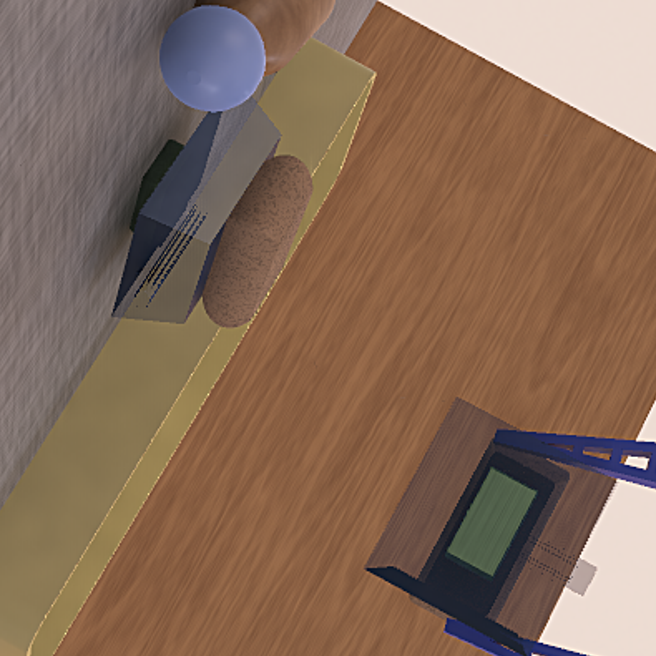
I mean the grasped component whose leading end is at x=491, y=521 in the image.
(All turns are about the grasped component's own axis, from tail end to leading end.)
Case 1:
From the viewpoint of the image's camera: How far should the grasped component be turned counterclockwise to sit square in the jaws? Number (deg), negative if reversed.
13
